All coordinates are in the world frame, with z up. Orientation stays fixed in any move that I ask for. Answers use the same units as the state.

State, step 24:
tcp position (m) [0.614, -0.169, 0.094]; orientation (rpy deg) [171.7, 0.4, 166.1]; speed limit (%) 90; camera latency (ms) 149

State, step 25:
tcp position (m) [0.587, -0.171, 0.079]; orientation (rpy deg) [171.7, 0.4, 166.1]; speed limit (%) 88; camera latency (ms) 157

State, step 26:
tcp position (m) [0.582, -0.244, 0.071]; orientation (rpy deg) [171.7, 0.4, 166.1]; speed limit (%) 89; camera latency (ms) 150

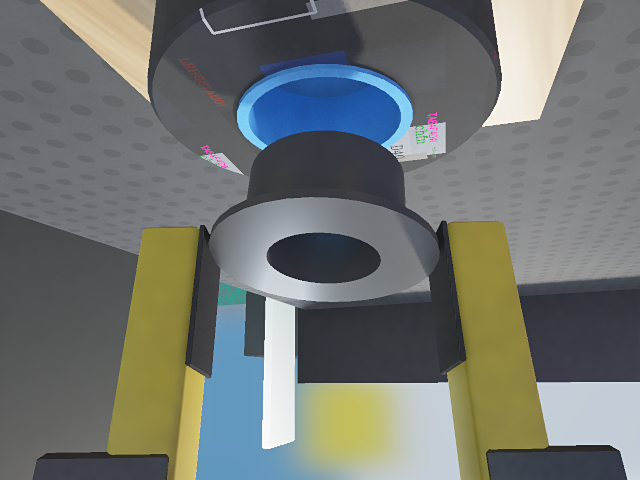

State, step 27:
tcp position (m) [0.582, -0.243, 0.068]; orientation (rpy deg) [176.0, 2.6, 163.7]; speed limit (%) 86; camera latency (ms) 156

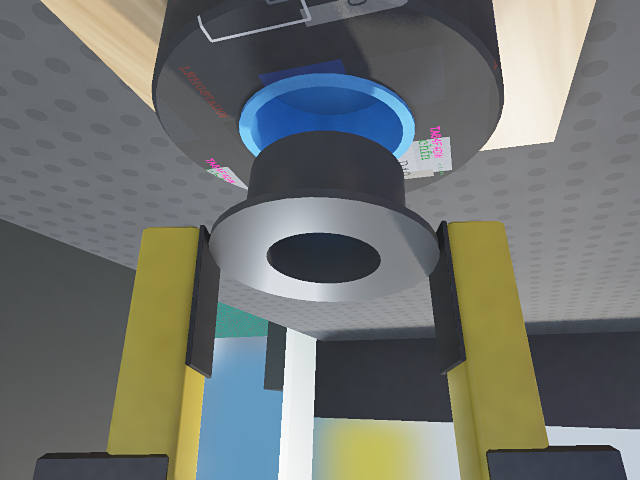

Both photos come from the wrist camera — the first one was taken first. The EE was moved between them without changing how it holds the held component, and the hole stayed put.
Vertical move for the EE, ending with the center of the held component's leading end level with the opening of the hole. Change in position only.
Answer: [0.000, 0.000, -0.013]
